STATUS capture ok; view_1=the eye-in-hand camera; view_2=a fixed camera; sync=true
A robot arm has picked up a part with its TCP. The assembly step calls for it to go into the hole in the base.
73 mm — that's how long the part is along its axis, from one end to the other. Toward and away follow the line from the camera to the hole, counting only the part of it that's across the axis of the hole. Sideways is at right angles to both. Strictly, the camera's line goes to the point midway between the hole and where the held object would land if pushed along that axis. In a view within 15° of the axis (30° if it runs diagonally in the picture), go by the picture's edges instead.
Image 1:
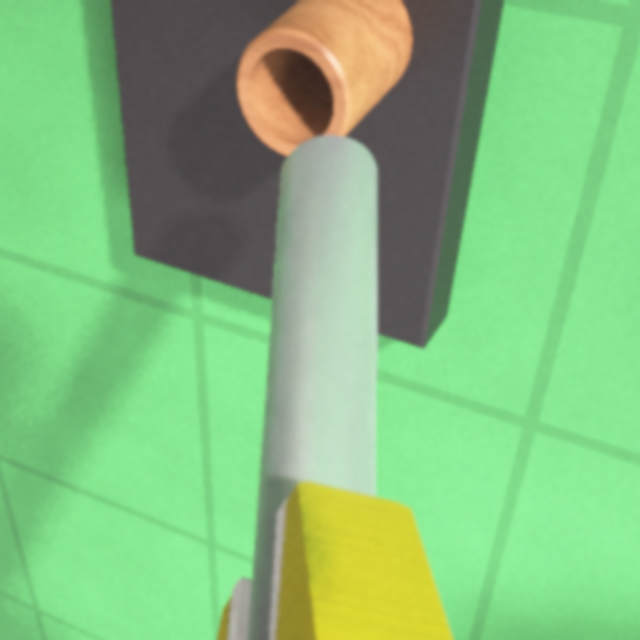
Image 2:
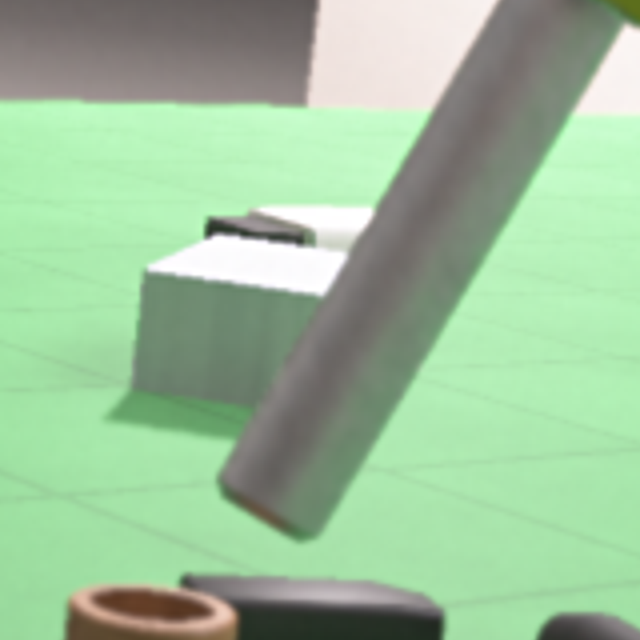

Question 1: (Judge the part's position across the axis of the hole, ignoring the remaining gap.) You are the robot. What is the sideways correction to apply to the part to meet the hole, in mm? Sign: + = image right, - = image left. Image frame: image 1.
-8.0 mm
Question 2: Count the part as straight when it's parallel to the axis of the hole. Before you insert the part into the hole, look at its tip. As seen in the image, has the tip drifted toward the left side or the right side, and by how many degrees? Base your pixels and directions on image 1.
The left side, 24 degrees
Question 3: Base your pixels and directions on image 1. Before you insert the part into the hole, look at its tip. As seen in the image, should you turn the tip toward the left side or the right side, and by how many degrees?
The right side, 24 degrees
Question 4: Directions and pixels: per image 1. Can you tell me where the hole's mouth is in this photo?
(290, 98)
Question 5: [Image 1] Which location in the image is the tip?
(329, 169)
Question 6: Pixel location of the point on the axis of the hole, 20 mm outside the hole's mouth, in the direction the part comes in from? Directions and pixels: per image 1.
(196, 188)
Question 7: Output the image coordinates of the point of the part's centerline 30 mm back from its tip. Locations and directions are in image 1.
(320, 389)
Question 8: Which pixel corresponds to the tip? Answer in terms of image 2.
(259, 520)
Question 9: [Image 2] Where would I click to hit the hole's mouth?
(152, 605)
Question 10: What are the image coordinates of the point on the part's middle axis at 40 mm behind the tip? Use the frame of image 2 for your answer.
(518, 85)
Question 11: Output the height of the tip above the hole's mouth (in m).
0.0071 m
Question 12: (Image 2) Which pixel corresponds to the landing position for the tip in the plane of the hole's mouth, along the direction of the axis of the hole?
(249, 604)
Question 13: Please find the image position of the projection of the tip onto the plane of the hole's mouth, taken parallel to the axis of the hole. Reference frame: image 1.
(358, 137)
